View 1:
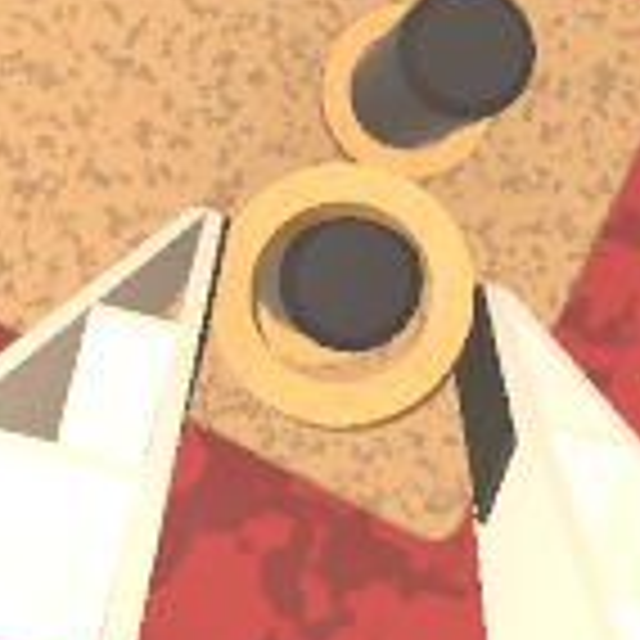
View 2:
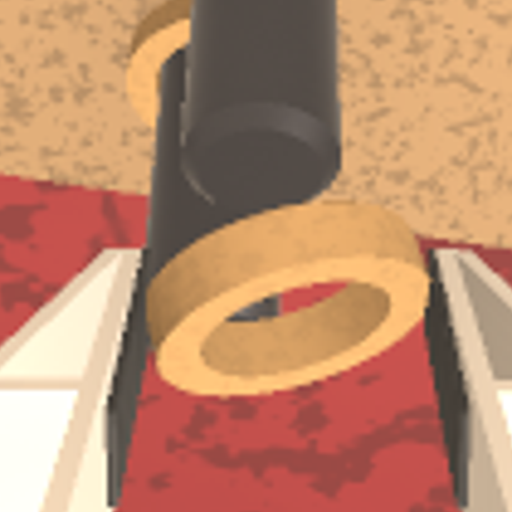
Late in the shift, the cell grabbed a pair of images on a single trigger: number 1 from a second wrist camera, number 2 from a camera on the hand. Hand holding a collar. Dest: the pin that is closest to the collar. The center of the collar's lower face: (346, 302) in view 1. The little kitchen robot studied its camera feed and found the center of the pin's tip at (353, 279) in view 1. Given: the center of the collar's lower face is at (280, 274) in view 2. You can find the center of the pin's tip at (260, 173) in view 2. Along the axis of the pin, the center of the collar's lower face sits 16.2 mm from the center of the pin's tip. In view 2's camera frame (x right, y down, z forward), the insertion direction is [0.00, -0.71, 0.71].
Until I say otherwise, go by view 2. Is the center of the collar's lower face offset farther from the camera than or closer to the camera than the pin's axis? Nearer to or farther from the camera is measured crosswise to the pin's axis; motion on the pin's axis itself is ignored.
Closer
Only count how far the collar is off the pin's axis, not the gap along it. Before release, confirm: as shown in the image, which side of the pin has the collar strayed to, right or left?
Right
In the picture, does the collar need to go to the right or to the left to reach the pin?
It needs to go to the left.
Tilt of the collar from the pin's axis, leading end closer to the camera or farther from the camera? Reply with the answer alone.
Closer
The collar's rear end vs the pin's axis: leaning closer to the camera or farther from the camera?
Farther
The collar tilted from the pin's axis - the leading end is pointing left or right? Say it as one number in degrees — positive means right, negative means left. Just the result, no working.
-16
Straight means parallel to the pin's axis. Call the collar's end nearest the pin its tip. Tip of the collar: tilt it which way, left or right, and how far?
16° to the right
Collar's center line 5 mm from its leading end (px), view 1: (342, 292)
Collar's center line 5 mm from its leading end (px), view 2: (293, 318)
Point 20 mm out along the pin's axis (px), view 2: (257, 321)
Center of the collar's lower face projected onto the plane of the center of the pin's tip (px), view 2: (281, 156)
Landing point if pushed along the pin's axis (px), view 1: (330, 297)
